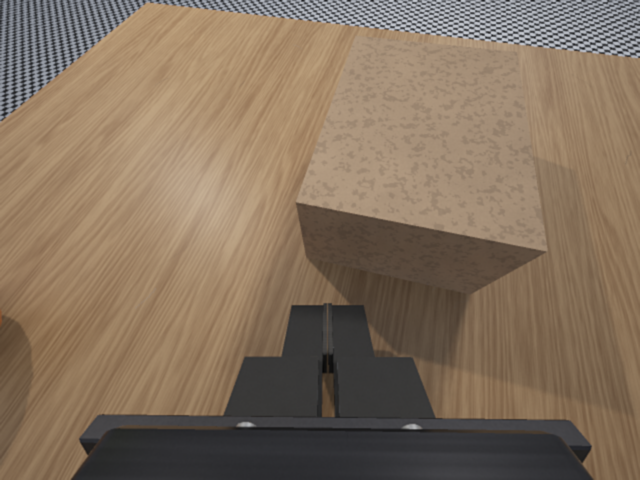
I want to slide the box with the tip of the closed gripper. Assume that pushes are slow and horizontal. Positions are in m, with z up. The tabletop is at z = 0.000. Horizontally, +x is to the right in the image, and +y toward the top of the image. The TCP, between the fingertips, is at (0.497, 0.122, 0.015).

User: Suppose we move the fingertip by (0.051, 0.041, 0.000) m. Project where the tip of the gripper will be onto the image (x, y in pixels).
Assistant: (428, 227)

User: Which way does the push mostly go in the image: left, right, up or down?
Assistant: right

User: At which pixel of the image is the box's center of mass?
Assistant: (409, 156)

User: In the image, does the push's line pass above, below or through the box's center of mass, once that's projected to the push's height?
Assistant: Below it

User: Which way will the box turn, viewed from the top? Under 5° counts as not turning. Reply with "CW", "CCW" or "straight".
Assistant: CCW
